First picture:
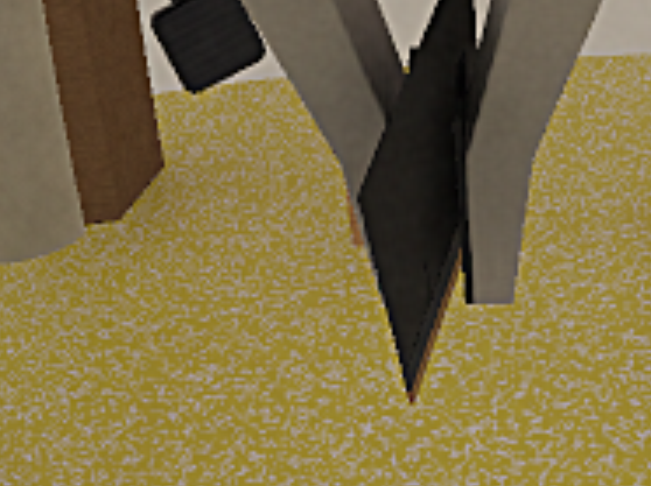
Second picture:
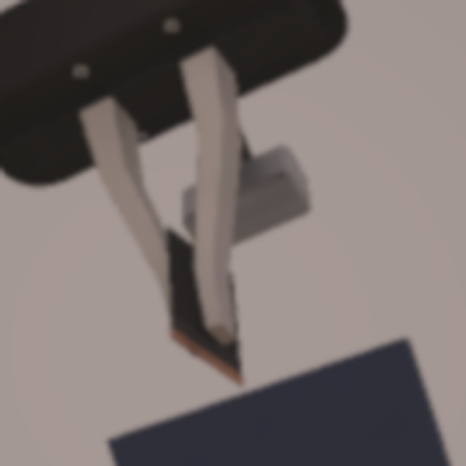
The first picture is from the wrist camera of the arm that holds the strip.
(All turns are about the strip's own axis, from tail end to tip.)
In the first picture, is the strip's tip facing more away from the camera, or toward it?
away
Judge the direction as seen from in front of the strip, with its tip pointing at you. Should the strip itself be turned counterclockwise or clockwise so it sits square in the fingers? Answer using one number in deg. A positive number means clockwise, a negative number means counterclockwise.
16
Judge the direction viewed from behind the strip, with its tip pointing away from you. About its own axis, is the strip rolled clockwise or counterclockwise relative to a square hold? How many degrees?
clockwise, 16°
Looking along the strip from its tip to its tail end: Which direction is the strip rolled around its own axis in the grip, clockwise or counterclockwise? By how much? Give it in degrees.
counterclockwise, 16°
